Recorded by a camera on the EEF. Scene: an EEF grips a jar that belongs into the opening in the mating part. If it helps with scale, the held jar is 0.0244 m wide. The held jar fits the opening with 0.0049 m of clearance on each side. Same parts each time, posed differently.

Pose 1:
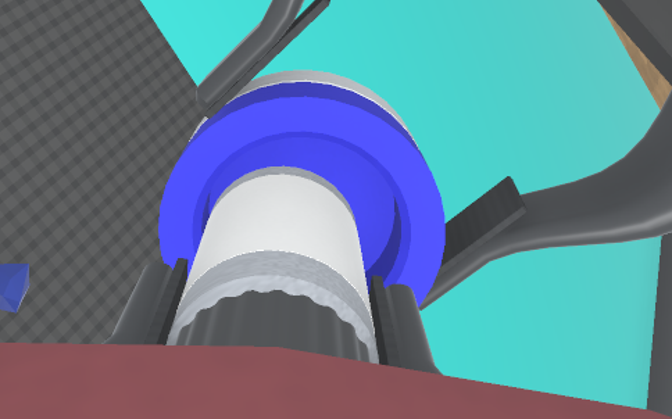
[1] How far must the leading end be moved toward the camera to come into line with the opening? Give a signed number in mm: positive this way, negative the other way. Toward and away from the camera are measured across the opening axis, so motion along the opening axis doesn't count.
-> -1.8
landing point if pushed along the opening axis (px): (283, 225)

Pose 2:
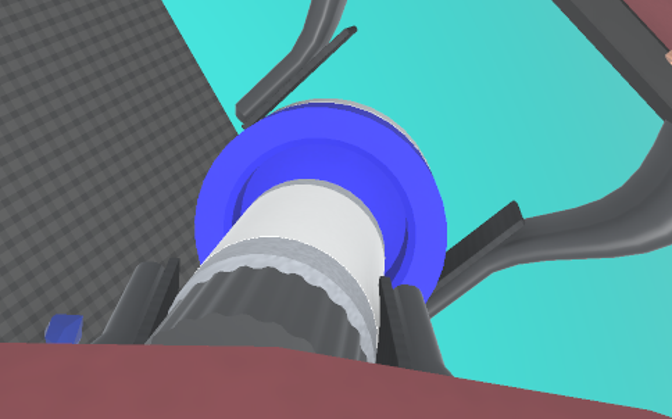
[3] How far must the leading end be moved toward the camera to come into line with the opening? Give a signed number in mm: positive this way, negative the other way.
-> -2.6
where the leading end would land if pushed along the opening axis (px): (320, 220)

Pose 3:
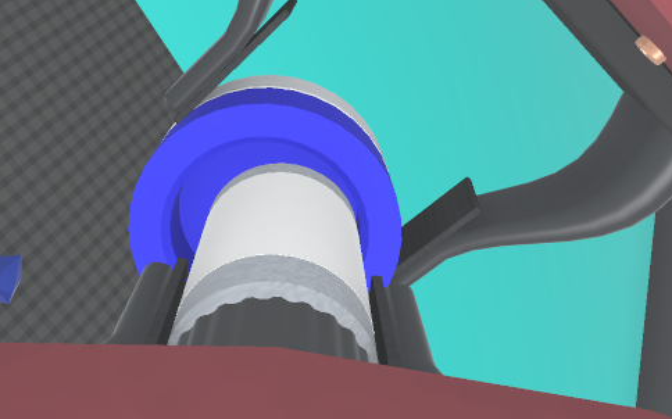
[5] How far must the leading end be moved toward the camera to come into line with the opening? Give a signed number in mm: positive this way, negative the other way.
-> -5.4
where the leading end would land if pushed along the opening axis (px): (283, 209)

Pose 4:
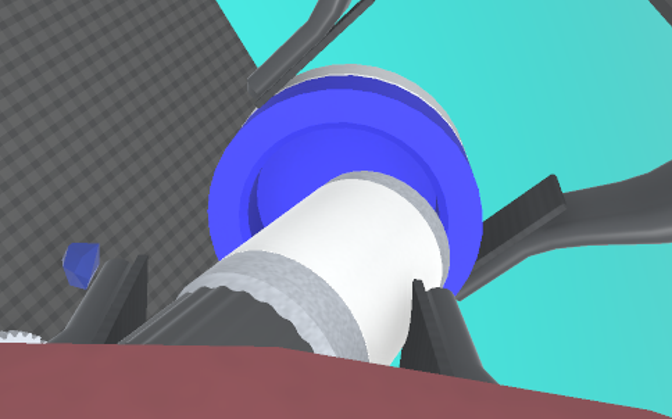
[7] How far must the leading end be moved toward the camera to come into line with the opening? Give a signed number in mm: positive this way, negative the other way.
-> -2.6
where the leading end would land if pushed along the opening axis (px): (379, 212)
